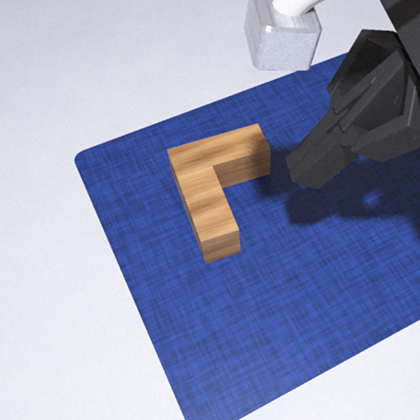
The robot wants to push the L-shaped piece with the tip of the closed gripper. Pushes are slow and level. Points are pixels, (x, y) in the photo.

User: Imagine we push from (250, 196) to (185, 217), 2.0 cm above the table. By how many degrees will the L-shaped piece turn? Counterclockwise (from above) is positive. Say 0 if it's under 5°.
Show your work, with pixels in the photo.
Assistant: In the photo, it goes mostly left.
The center of mass is at (215, 184).
The push's line passes below the center of mass.
Pushing left, below the center of mass, turns it clockwise.
Answer: -37
